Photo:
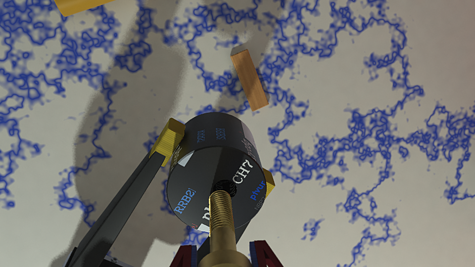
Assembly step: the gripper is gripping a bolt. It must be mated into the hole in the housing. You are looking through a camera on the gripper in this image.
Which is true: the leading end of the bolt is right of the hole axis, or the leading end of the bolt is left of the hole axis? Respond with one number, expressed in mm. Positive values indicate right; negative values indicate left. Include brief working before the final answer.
Leading end at (220, 198), hole at (224, 190)
Gap along the axis ≈ 1.6 mm
Pushed straight in, it lands at (219, 197)
Its miss has a component of 5.4 px left
Scale that way ≈ 1.85 px/mm
Offset = 5.4 / 1.85 = 2.9 mm
Answer: -2.9
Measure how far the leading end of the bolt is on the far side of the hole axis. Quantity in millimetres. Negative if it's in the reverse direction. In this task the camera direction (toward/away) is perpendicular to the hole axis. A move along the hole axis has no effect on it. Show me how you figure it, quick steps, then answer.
Leading end at (220, 198), hole at (224, 190)
Gap along the axis ≈ 1.6 mm
Pushed straight in, it lands at (219, 197)
Its miss has a component of 6.7 px away from the camera
Scale that way ≈ 1.6 px/mm
Offset = 6.7 / 1.6 = 4.2 mm
Answer: +4.2
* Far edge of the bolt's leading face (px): (220, 207)
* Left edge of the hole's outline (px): (212, 191)
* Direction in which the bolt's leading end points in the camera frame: [-0.08, -0.38, 0.92]
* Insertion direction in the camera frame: [-0.08, -0.38, 0.92]
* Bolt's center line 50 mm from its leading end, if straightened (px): (224, 263)
